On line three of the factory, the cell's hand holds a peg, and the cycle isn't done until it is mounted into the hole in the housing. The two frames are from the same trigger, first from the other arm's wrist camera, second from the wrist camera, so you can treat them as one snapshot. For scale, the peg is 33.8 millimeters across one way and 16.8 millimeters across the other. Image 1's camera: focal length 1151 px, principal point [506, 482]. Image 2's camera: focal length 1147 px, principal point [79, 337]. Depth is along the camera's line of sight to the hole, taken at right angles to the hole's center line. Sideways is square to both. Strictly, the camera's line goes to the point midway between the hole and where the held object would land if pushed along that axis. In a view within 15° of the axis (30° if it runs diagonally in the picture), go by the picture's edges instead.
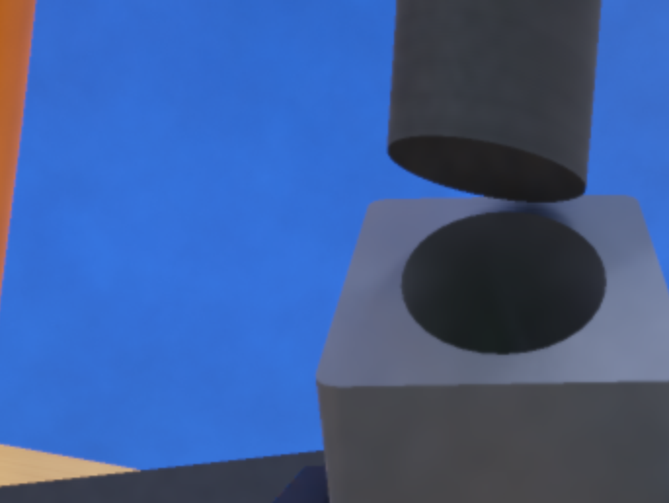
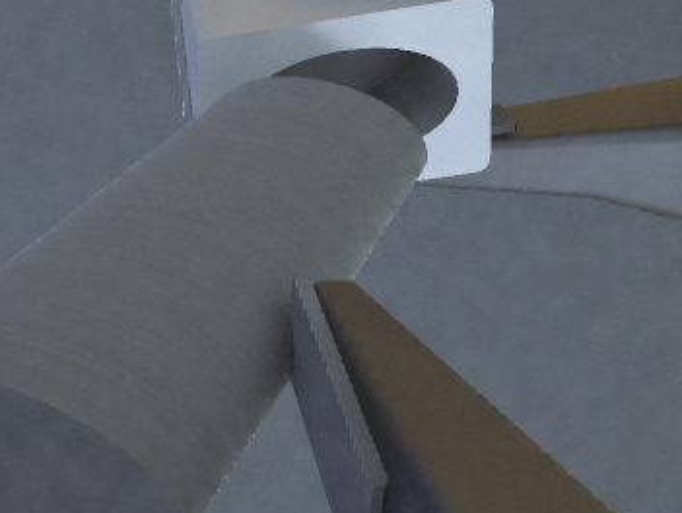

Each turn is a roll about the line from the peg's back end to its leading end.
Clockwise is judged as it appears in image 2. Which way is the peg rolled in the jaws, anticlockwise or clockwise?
clockwise
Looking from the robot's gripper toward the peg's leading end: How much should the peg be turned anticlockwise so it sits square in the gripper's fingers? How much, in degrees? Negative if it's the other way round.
9
